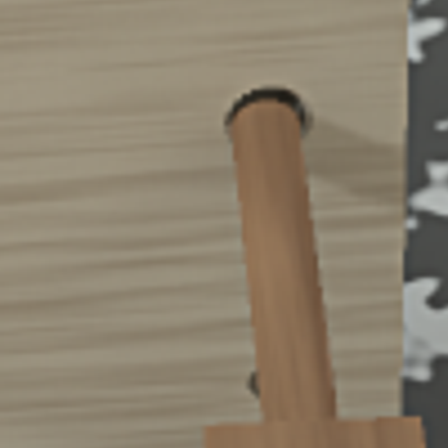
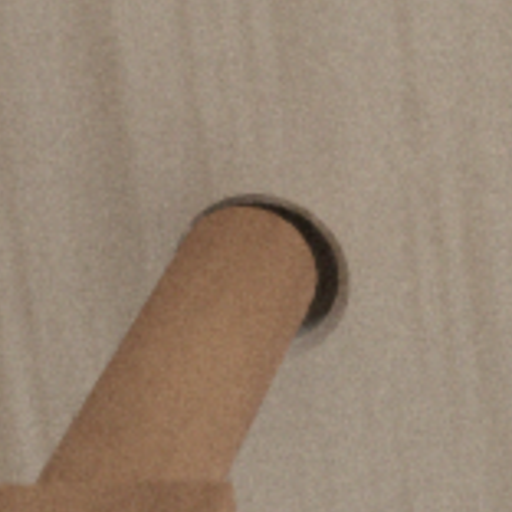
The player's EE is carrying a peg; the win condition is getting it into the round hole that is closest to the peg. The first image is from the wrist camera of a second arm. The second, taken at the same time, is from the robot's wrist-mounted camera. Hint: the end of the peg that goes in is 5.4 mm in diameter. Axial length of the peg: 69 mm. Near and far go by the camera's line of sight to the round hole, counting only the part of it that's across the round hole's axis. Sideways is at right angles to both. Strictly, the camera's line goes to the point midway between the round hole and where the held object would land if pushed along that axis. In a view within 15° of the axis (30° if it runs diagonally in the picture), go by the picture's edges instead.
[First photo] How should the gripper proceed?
It's lined up and straight, so slide it straight in.
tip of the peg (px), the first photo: (265, 127)
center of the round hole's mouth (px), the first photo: (268, 120)
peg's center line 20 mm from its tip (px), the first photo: (285, 298)
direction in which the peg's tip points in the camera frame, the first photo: [-0.03, -0.62, 0.78]
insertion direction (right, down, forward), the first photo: [-0.05, -0.64, 0.77]
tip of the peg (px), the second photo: (246, 272)
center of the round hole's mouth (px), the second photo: (261, 277)
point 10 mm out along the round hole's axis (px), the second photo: (209, 371)
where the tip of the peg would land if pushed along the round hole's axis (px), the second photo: (248, 270)
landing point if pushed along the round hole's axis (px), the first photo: (264, 125)
